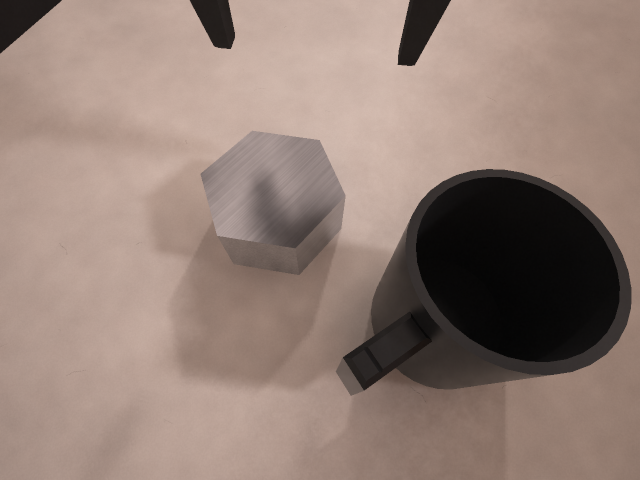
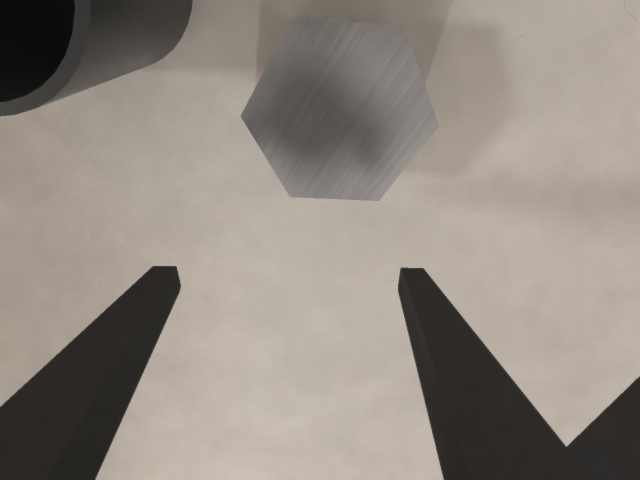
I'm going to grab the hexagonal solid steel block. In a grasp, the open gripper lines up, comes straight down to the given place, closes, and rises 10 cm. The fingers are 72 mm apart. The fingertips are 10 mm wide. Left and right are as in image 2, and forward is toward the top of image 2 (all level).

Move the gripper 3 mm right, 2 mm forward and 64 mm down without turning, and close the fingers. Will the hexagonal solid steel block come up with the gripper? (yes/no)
no

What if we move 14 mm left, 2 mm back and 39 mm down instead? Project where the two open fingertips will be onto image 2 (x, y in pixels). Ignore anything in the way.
(176, 222) and (349, 223)

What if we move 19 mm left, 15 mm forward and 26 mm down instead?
(140, 199) and (338, 201)

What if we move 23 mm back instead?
(192, 327) and (393, 329)

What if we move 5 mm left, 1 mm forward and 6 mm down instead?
(170, 263) and (382, 264)
